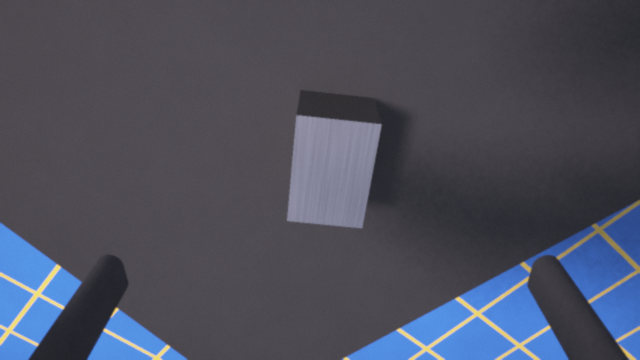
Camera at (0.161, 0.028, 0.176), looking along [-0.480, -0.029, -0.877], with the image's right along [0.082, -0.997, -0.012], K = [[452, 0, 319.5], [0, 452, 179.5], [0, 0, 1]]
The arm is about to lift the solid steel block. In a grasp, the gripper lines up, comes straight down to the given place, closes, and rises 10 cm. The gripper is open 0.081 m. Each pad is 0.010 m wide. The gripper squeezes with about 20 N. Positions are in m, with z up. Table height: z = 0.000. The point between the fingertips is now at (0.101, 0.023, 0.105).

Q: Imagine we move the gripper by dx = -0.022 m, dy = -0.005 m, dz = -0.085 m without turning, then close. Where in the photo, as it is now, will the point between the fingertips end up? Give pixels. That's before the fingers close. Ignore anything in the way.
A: (333, 173)

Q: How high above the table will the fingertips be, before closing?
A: 0.020 m

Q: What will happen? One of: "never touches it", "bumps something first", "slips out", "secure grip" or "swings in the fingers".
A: secure grip
